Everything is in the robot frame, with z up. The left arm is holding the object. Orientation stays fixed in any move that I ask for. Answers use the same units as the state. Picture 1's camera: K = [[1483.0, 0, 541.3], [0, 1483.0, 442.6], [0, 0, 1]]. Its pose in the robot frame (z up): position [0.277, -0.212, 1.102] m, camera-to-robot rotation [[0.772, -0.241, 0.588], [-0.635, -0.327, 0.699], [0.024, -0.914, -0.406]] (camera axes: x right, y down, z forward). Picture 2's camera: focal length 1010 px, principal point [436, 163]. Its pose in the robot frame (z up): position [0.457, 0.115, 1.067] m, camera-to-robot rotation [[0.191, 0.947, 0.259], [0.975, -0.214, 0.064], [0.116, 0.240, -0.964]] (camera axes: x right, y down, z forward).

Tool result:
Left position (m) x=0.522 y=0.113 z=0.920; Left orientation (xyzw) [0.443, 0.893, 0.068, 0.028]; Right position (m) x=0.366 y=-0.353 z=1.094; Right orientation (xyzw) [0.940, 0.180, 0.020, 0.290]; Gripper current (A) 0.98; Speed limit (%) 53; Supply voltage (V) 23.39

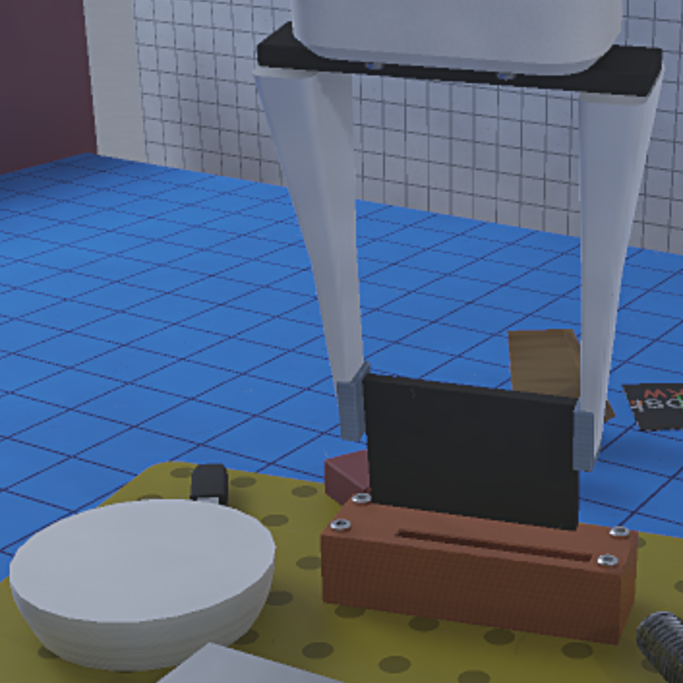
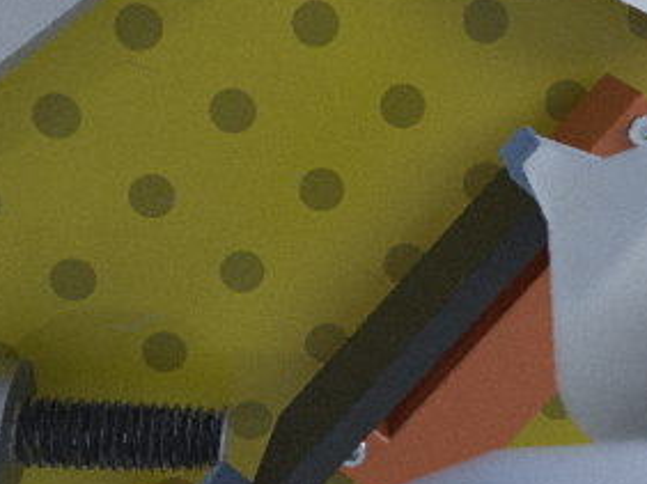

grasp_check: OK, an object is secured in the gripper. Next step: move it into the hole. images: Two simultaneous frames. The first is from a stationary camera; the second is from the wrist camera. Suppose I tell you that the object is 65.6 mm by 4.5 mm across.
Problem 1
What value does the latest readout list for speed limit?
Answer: 53%
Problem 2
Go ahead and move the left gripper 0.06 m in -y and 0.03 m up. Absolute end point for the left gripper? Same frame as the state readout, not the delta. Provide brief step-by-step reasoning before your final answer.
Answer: Now at x=0.522 y=0.113 z=0.920
Move by x=0.000 y=-0.060 z=0.030
x: 0.522 + 0.000 = 0.522
y: 0.113 - 0.060 = 0.053
z: 0.920 + 0.030 = 0.950
Answer: x=0.522 y=0.053 z=0.950
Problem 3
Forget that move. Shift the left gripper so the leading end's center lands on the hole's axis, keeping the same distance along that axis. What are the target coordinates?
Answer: x=0.542 y=0.128 z=0.920
